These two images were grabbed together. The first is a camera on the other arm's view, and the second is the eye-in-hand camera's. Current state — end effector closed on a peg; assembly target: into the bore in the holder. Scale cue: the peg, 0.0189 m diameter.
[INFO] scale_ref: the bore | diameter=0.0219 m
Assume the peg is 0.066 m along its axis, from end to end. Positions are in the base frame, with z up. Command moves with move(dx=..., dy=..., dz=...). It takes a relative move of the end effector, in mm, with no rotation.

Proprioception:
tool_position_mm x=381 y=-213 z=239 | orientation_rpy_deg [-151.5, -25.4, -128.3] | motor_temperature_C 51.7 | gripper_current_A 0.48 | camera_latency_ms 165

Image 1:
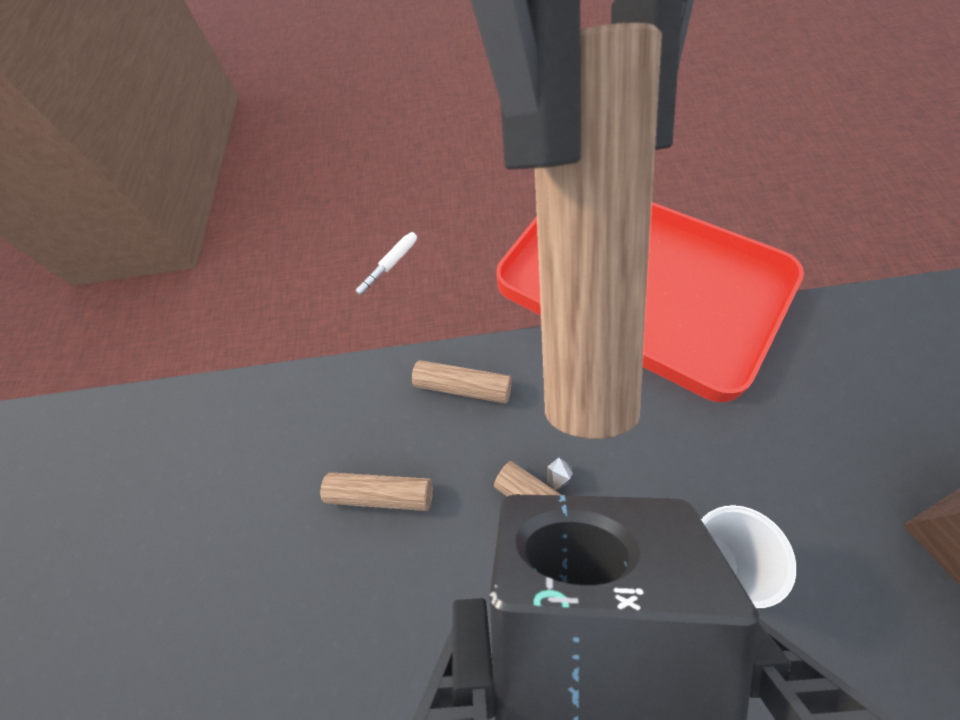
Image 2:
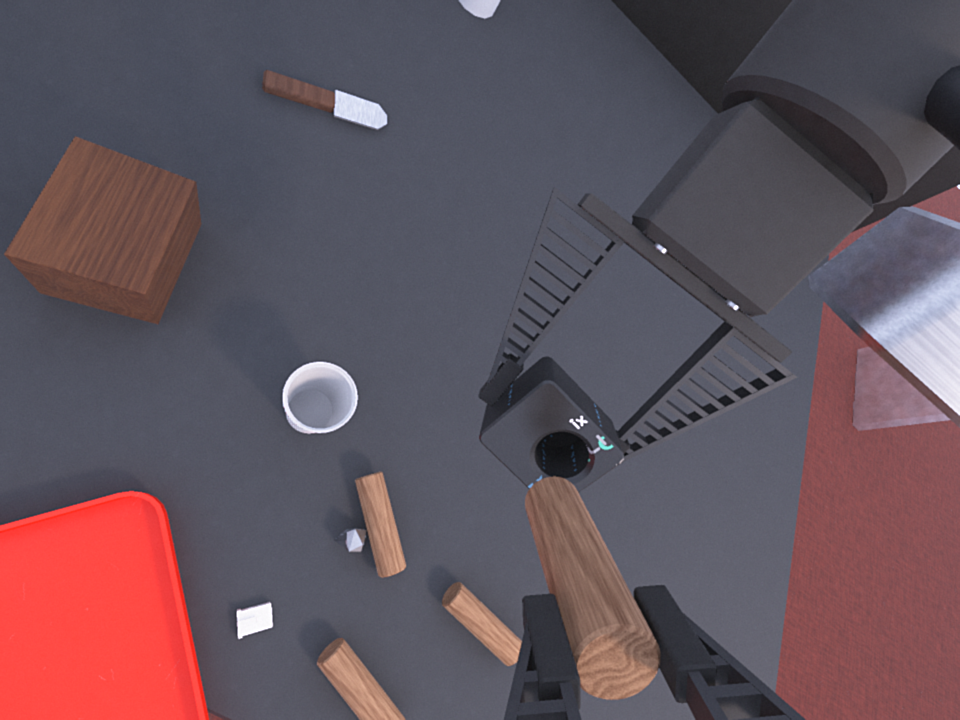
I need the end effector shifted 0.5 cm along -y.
move(dx=0, dy=-5, dz=0)
